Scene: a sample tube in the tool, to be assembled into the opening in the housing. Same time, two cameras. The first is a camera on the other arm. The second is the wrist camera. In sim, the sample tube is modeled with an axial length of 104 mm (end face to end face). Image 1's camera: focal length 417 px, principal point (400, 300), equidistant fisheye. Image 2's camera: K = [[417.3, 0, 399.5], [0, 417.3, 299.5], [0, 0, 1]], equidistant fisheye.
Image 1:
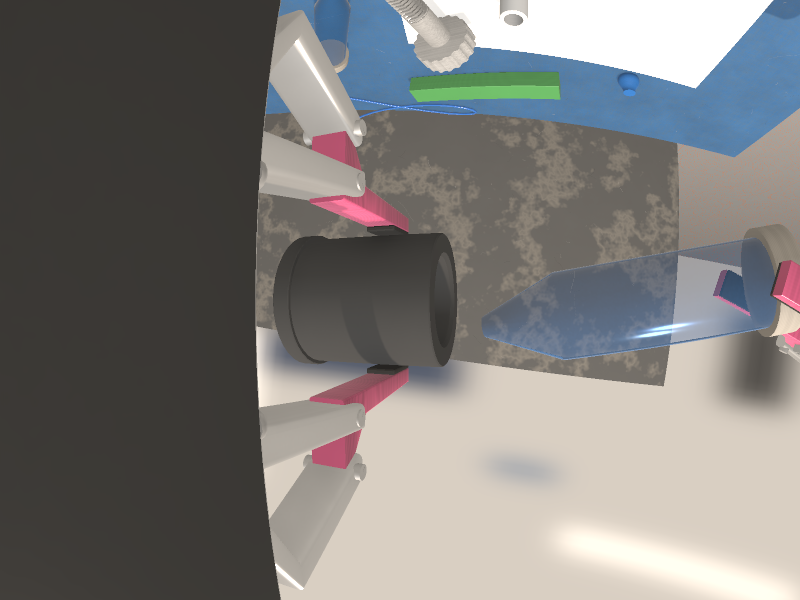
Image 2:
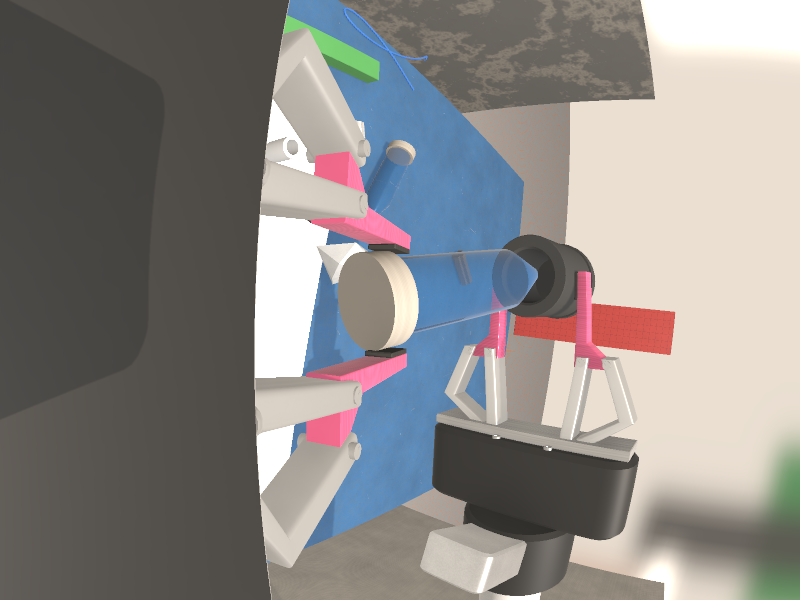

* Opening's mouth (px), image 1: (445, 299)
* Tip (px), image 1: (484, 326)
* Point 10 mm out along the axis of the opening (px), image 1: (474, 299)
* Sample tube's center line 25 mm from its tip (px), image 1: (558, 316)
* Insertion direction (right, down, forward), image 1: [-0.95, 0.00, 0.31]
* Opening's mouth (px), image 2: (527, 275)
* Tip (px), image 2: (532, 274)
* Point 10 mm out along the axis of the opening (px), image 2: (519, 274)
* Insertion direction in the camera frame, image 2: [0.67, 0.02, 0.74]
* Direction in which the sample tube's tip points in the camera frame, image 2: [0.77, -0.13, 0.62]
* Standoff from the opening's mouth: 0.0136 m
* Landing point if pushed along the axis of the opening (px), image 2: (542, 276)
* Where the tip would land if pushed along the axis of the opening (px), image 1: (445, 326)
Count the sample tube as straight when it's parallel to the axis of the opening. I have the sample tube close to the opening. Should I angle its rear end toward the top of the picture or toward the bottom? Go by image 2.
Top
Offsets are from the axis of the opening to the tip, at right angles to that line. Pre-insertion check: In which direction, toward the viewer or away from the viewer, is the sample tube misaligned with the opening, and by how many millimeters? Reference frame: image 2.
Toward the viewer, 8.9 mm
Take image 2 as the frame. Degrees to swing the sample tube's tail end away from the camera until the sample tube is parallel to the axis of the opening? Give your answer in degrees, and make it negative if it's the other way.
-7
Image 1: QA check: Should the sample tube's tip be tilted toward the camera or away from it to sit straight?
The tip should be tilted 10° toward the camera.
